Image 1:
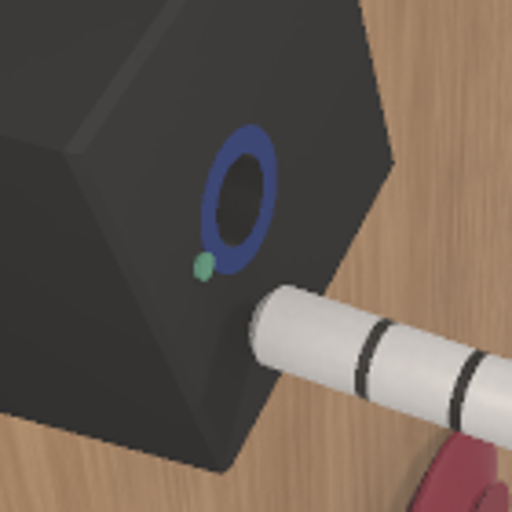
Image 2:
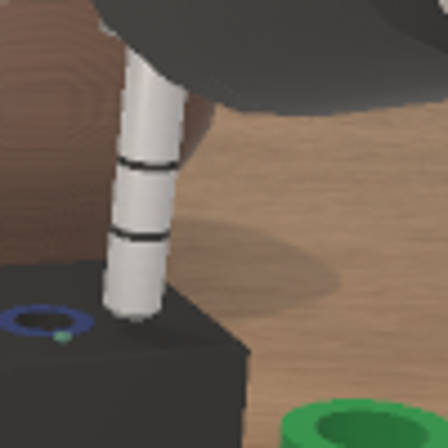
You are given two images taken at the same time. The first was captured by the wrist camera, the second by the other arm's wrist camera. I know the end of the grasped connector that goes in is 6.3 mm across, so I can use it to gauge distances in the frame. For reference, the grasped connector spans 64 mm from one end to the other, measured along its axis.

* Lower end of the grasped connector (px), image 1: (264, 321)
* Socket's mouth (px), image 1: (240, 200)
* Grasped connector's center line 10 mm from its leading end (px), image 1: (386, 362)
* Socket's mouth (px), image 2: (44, 321)
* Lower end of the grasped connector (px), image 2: (131, 312)
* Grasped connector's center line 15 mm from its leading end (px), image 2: (145, 178)
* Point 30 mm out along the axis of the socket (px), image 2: (52, 41)
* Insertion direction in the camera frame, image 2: [-0.03, 0.90, 0.44]
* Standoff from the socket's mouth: 2 mm
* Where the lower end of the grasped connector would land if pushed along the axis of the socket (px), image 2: (130, 327)
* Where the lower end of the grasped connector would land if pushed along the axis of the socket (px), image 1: (244, 315)

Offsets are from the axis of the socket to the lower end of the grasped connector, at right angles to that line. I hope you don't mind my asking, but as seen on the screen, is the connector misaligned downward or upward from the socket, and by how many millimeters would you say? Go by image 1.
Downward, 8 mm

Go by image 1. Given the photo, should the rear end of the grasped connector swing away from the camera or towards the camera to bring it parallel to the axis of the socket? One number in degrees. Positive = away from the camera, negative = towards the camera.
0

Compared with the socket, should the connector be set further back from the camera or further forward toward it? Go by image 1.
Further forward

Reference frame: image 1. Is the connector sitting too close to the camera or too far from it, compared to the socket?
Too far

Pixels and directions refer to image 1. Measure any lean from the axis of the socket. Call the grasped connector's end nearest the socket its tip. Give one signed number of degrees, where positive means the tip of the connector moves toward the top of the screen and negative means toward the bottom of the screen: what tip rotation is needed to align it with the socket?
-4

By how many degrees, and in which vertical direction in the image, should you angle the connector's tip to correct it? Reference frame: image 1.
4° down

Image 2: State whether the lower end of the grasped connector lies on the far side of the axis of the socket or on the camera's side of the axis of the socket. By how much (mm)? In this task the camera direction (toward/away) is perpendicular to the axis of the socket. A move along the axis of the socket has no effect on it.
1 mm to the camera's side

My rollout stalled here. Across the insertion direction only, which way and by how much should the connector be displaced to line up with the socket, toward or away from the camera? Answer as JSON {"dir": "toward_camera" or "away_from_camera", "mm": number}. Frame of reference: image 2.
{"dir": "away_from_camera", "mm": 1}

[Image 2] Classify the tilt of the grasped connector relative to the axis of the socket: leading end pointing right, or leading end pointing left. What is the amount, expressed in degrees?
3° left

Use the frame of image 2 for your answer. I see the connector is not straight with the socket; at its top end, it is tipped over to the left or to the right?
It is tipped to the right.
